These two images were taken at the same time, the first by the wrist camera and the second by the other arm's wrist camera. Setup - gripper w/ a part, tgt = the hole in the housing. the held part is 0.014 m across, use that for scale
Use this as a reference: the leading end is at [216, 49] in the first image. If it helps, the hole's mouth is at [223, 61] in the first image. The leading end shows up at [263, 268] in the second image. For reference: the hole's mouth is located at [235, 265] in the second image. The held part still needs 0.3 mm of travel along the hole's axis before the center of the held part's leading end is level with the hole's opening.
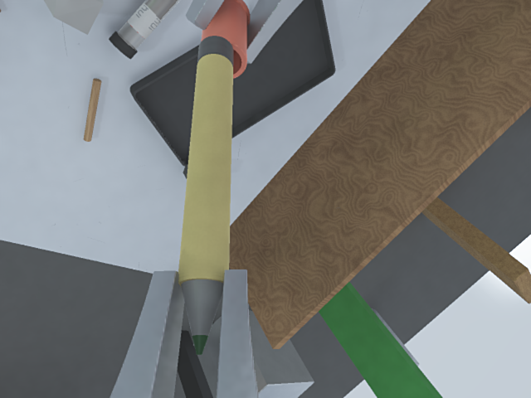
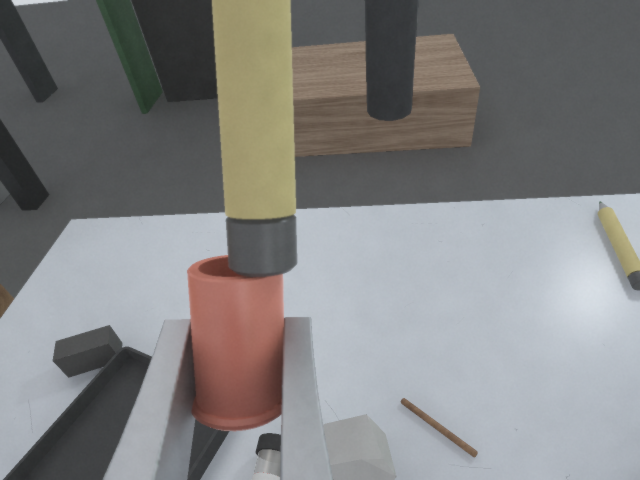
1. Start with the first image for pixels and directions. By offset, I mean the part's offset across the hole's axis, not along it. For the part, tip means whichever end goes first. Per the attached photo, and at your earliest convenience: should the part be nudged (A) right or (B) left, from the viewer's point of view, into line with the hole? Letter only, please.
A
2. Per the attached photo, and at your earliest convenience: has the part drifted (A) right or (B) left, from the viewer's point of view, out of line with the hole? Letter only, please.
B
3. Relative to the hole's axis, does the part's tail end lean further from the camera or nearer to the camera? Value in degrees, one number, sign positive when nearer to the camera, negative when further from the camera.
-1.0
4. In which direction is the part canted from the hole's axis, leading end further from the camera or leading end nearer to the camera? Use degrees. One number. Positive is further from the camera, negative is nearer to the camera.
-1.0
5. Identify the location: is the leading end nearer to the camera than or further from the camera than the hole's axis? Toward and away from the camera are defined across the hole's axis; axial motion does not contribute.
Nearer
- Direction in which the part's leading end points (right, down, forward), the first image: [-0.03, -0.87, 0.49]
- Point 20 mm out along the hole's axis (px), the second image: [231, 170]
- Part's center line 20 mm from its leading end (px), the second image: [259, 169]
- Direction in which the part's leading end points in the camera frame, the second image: [0.01, 0.98, 0.22]
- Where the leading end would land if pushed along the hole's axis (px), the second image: [263, 269]
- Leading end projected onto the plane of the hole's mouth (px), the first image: [216, 48]
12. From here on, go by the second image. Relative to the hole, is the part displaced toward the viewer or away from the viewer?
Toward the viewer
